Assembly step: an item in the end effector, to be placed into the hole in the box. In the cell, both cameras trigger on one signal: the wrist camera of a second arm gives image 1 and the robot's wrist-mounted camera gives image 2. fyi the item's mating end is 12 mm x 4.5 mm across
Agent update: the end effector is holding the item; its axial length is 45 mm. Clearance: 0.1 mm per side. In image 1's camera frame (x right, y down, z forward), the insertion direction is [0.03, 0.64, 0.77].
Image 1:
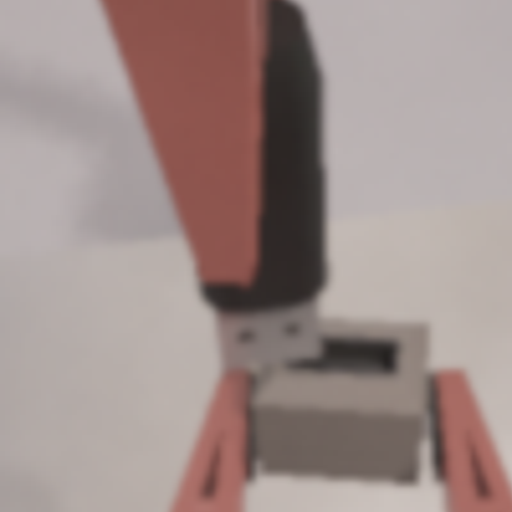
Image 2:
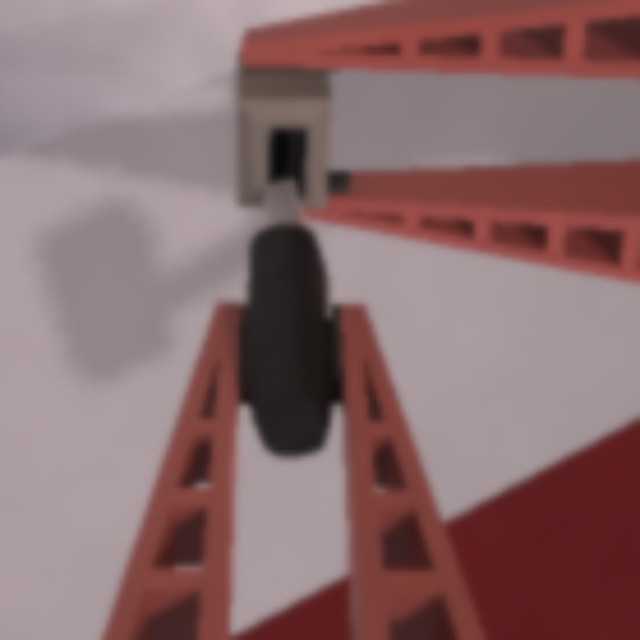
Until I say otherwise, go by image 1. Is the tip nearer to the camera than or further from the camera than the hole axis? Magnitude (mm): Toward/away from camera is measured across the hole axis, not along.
further, 1 mm
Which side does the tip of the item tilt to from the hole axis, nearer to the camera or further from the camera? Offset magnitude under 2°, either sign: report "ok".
ok
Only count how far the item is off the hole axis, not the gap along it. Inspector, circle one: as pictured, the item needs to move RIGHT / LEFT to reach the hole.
Right
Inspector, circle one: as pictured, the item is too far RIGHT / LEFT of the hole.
Left
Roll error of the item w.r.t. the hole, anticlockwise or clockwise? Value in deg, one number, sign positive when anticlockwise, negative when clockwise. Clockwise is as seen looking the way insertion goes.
15
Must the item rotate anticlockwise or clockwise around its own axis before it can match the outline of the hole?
clockwise
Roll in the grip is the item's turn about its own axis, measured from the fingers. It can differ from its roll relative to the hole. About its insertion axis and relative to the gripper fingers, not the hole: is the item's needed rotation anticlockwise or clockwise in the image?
clockwise
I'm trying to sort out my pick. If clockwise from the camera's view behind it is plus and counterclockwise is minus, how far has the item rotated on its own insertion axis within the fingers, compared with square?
-15°
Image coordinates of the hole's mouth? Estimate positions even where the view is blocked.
[343, 354]
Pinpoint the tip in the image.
[269, 350]
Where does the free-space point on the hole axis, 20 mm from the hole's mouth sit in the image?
[342, 232]
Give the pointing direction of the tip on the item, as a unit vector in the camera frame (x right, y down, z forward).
[0.03, 0.65, 0.76]
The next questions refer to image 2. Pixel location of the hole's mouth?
[287, 163]
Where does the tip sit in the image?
[288, 210]
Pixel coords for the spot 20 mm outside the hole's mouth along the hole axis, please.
[289, 245]
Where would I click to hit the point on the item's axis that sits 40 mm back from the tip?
[289, 396]
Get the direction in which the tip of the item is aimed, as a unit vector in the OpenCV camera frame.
[0.02, -0.65, 0.76]
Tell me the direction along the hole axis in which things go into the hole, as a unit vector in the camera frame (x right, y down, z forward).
[0.01, -0.65, 0.76]
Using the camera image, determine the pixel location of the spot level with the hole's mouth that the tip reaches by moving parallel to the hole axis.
[288, 210]
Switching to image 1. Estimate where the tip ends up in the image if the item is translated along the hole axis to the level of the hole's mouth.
[269, 351]
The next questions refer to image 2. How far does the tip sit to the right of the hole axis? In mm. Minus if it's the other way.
0
